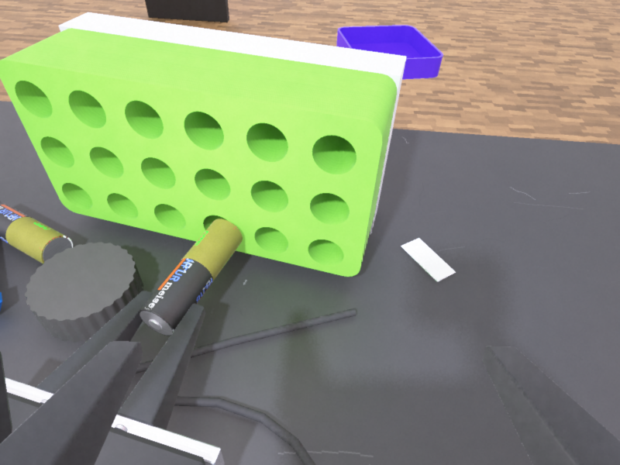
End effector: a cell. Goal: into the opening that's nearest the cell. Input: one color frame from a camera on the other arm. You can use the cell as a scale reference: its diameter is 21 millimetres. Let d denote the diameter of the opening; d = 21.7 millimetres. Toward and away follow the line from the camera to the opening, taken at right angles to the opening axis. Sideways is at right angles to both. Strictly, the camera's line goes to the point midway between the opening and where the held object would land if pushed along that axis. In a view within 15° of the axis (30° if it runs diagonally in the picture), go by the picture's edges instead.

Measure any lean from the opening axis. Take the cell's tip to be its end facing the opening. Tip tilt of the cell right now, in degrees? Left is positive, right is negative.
-5°
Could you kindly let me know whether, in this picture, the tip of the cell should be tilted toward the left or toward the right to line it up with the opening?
The tip should be tilted toward the left.
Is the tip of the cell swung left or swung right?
It's swung right.
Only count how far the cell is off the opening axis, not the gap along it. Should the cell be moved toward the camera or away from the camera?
away from the camera
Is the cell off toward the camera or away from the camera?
toward the camera
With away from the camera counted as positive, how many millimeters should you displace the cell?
3.2 mm
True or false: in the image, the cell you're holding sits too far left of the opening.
False
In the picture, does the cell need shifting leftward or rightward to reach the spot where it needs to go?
It needs shifting leftward.
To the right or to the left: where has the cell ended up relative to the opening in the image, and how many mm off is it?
To the right, 5.1 mm
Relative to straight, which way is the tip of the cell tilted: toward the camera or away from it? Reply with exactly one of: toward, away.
toward
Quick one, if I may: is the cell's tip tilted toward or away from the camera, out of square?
Toward
